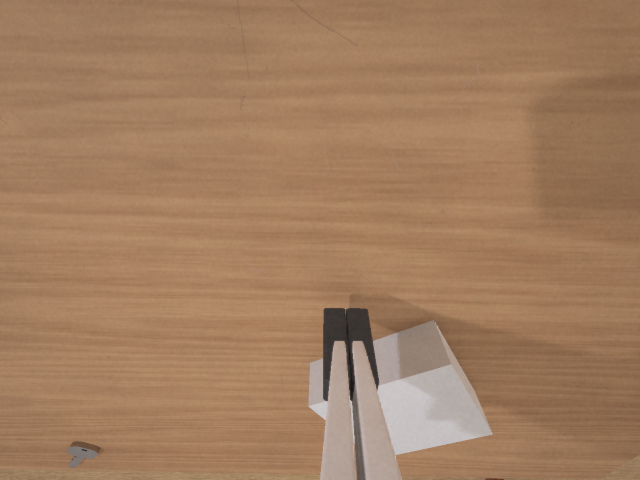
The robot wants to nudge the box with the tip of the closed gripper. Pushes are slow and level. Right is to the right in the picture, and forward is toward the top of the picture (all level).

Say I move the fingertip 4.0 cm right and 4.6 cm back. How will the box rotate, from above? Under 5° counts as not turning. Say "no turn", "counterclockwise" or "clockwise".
clockwise

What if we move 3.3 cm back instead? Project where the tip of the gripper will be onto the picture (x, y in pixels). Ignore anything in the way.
(341, 366)
